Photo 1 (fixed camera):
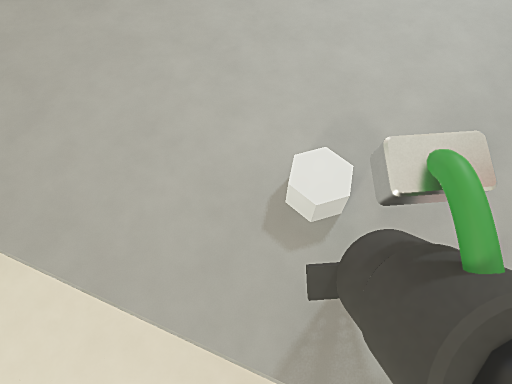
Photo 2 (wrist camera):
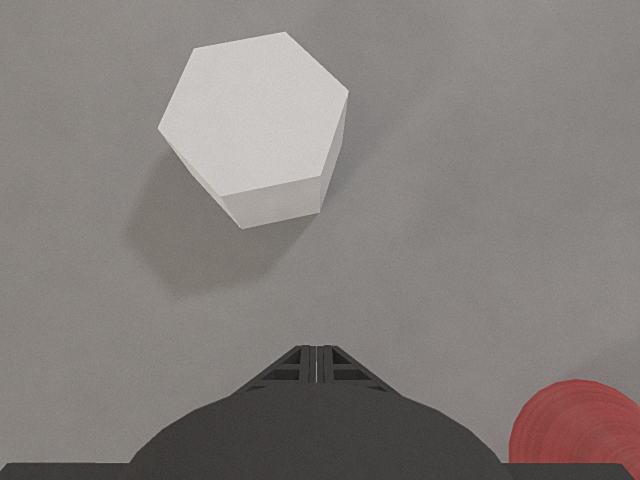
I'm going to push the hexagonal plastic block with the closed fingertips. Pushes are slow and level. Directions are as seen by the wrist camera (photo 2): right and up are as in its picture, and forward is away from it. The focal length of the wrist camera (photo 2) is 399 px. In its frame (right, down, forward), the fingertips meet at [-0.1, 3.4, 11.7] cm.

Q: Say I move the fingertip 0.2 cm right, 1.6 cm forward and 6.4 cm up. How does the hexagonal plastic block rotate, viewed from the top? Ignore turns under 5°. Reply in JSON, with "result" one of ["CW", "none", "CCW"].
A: {"result": "CCW"}
